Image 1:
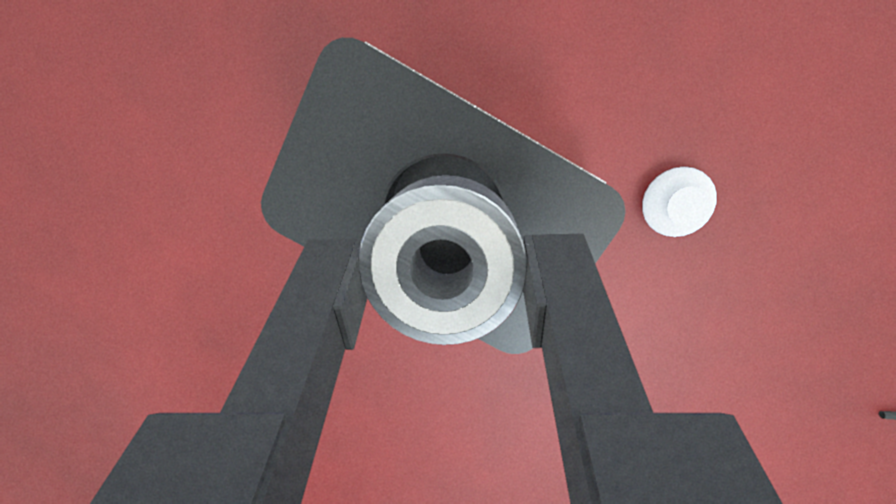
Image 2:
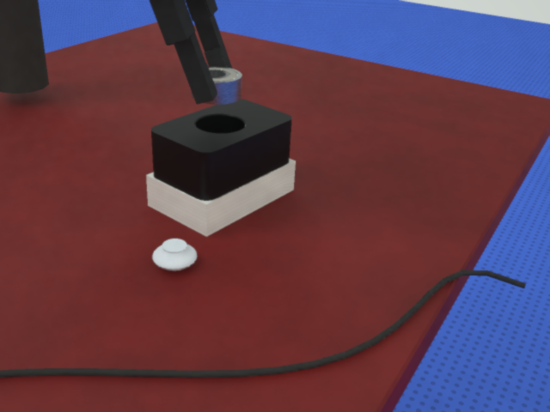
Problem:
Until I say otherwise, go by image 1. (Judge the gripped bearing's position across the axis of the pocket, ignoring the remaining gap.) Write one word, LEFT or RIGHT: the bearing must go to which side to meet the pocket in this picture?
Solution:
LEFT
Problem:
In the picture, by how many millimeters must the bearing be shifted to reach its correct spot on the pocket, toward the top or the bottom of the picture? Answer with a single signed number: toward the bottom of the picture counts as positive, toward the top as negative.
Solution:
-2.6 mm
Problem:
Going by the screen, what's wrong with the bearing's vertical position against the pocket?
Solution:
It's low
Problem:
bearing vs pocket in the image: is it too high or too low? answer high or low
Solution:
low
